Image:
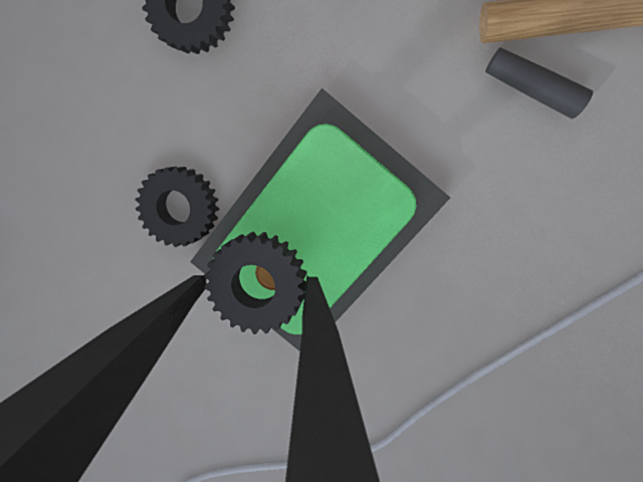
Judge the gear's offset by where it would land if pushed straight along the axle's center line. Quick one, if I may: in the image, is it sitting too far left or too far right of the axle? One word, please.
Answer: left

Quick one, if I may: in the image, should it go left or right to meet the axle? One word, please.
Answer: right

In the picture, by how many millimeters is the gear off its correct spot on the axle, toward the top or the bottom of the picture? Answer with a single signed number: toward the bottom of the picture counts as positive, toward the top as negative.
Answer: +1.0 mm

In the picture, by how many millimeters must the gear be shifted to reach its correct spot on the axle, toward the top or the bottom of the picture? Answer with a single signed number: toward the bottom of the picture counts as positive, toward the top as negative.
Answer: -1.0 mm
